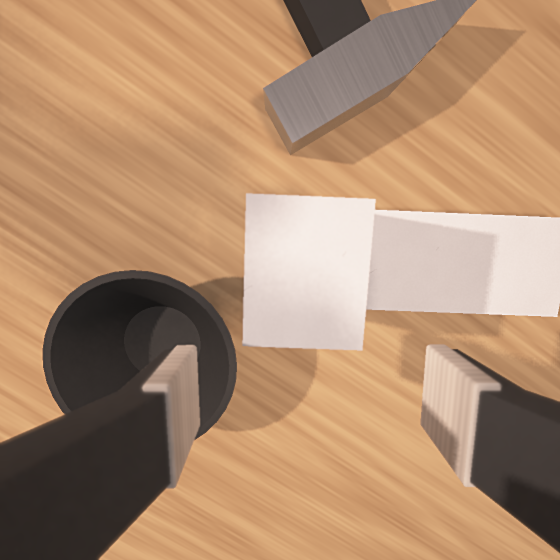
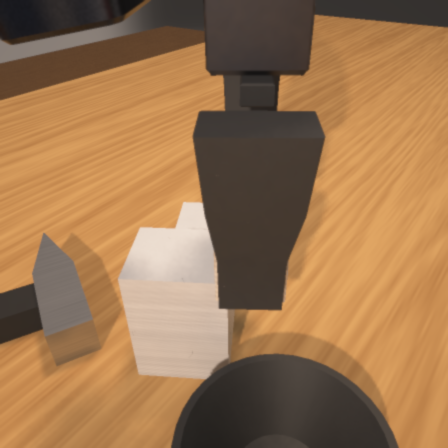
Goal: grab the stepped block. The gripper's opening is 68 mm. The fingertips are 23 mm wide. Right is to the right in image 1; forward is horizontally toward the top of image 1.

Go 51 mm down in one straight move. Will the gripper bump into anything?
Yes.
